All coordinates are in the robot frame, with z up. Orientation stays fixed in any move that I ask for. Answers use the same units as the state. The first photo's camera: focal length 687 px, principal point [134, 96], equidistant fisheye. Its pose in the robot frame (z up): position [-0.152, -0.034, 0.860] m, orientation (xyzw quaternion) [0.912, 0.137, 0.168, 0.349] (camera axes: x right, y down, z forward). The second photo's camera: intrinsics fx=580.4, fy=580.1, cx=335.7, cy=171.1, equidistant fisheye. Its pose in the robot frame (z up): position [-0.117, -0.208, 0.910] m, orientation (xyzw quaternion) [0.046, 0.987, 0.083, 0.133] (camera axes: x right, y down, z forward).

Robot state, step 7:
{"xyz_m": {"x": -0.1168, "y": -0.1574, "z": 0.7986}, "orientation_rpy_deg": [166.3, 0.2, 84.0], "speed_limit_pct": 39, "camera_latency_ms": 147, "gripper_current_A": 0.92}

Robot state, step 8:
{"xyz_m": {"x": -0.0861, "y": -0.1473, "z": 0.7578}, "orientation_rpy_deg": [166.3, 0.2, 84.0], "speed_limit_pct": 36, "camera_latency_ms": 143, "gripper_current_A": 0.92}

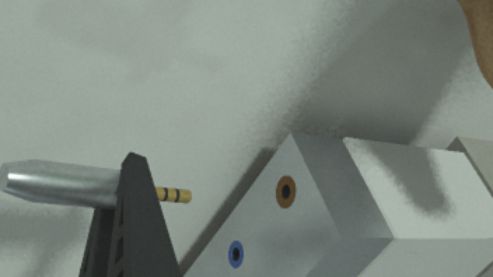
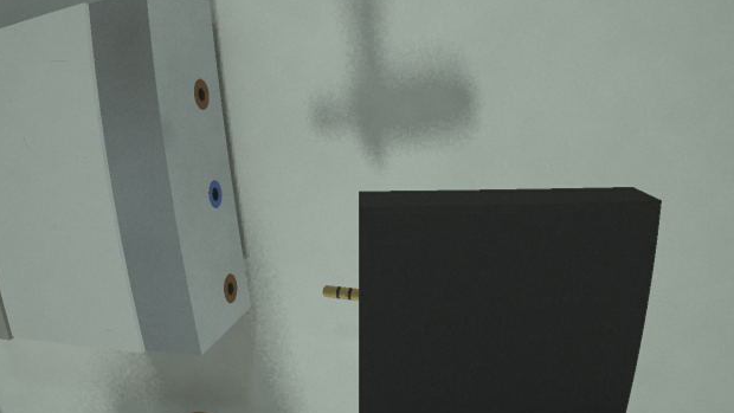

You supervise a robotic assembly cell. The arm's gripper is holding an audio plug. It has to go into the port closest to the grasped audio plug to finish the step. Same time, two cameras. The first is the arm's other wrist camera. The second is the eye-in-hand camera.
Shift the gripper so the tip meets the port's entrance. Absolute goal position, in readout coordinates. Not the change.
{"x": -0.0542, "y": -0.1467, "z": 0.7541}
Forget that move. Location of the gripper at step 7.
{"x": -0.1168, "y": -0.1574, "z": 0.7986}
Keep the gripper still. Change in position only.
{"x": 0.0000, "y": 0.0000, "z": 0.0000}
